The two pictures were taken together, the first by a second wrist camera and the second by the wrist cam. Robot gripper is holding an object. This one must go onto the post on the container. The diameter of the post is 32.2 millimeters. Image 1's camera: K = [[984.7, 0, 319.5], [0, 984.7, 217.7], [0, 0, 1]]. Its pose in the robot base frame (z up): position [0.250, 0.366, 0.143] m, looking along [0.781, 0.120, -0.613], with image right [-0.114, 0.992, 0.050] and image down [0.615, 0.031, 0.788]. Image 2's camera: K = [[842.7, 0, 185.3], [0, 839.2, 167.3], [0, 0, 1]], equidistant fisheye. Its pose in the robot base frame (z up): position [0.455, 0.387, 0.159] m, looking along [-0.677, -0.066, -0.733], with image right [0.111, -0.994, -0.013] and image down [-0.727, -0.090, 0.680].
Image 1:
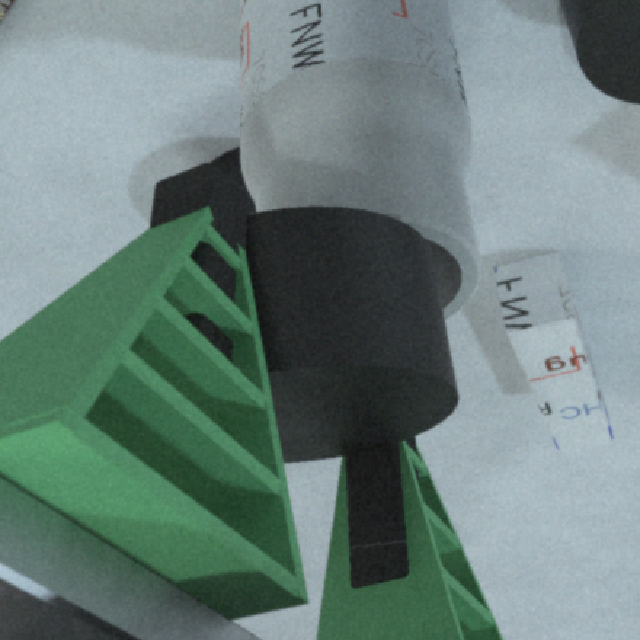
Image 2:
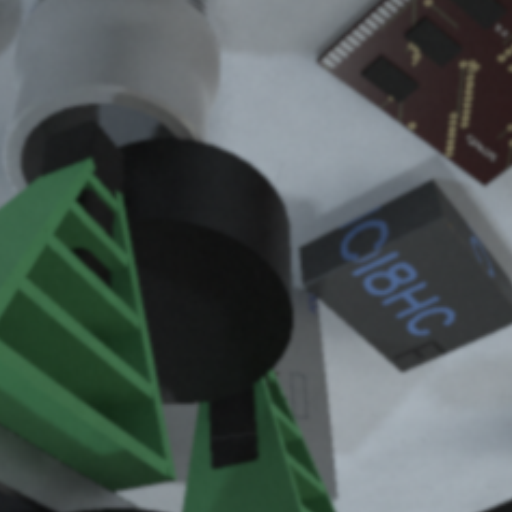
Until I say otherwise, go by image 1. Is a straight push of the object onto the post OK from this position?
Not yet. Tilt the object's tail end 3.0 deg left and 8.9 deg closer to the camera, pivoting on its leading end. Shift the object 10 mm right and 11 mm farther from the camera. Then slide it straight on.
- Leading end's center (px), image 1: [293, 275]
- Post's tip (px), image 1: [369, 286]
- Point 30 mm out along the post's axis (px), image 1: [389, 487]
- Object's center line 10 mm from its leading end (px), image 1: [301, 345]
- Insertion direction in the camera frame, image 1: [-0.05, -0.79, 0.61]
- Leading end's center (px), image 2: [174, 234]
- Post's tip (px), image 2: [104, 169]
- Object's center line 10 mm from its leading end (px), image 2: [168, 276]
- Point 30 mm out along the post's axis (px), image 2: [86, 326]
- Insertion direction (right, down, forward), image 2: [0.01, -0.68, 0.73]
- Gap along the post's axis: 4 mm
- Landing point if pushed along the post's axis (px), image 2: [175, 214]
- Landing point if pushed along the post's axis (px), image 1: [292, 248]

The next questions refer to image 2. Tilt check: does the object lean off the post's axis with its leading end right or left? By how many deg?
4.2 deg right

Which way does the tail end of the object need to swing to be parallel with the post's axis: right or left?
Right

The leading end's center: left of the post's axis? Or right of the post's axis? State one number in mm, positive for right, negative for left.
12
